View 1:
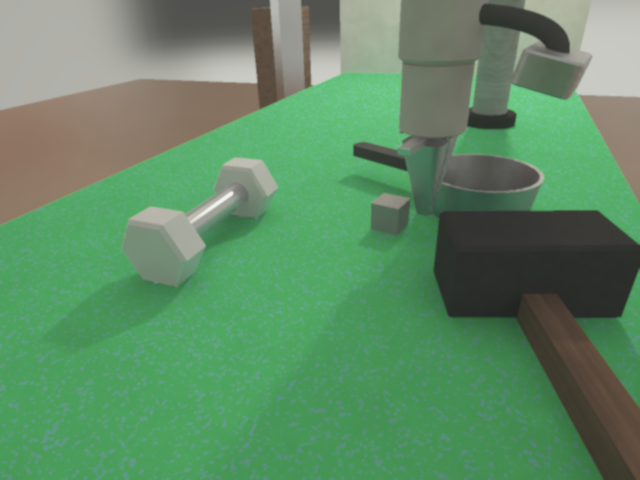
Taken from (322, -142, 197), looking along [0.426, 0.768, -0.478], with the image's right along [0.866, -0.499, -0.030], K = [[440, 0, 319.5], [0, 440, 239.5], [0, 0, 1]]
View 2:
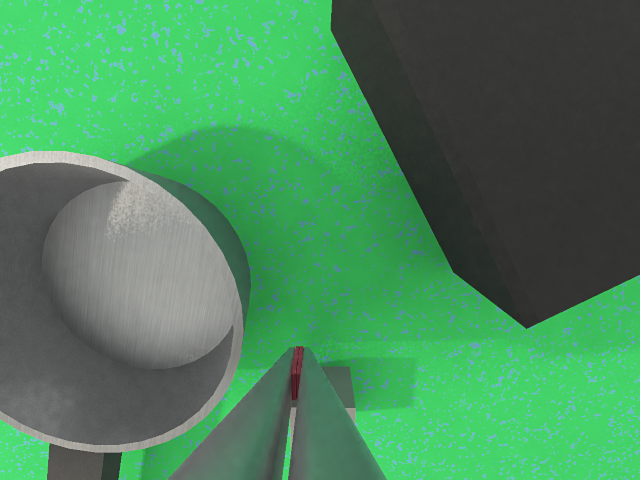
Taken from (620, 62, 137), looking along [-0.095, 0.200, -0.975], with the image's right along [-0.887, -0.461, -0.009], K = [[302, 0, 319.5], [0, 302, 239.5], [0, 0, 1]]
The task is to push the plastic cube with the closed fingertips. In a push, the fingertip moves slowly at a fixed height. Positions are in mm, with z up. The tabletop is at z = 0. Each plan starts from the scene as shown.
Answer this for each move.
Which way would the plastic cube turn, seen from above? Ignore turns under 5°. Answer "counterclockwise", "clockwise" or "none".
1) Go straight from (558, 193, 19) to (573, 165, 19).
clockwise
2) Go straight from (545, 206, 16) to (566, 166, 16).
none
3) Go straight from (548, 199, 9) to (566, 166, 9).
none
